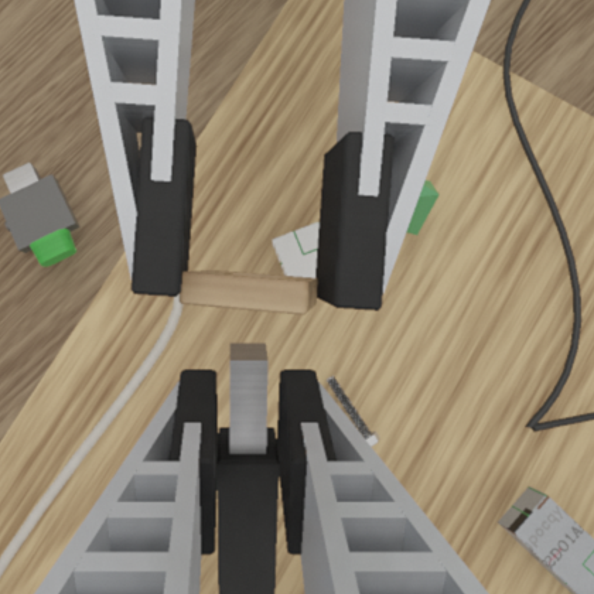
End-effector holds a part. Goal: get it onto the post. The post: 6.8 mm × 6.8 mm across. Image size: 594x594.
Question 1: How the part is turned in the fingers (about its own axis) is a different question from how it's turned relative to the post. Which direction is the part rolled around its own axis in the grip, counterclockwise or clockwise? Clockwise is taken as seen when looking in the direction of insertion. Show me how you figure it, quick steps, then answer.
Across its leading end, its midline runs from (194,299) to (311,310)
Square in the fingers, that would run from (192,300) to (311,308)
So it's rolled about 13° clockwise
Final answer: clockwise

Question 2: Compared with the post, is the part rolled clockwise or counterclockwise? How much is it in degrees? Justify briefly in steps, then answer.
Across its leading end, its midline runs from (194,299) to (311,310)
Matched to the post, that would run from (192,300) to (311,308)
So it's rolled about 13° clockwise
Final answer: clockwise, 13°

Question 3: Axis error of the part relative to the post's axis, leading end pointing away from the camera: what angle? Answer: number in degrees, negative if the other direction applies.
-18

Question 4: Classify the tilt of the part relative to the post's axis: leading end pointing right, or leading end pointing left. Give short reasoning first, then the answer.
Leading end at (252,304)
10 mm back along its center line: (256,240)
If it were straight, that would be at (252,243)
The difference has a component of 3.8 px right
At about 6.59 px/mm, that's 3.8 / 6.59 = 0.6 mm
Its back end leans asin(0.6 / 10) = 3° that way, so its leading end points left
Final answer: left

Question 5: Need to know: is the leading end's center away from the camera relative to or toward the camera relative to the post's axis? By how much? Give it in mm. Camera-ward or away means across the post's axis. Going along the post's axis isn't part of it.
toward, 12.3 mm

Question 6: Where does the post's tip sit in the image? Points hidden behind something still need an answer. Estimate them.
(248,351)

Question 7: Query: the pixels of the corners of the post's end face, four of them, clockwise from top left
(229,343), (266,343), (268,360), (229,360)

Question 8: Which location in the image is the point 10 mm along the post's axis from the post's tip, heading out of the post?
(249,300)

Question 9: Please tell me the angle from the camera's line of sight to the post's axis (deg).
62°

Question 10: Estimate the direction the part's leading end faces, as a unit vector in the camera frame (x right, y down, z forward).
[-0.07, 1.00, 0.01]

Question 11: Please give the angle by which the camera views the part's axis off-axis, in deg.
85°

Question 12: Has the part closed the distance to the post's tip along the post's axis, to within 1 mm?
no

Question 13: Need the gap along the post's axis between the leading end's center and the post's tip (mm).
14.6 mm

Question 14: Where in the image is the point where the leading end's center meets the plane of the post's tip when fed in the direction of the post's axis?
(250,387)

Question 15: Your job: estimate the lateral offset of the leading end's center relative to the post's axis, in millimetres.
12.4 mm
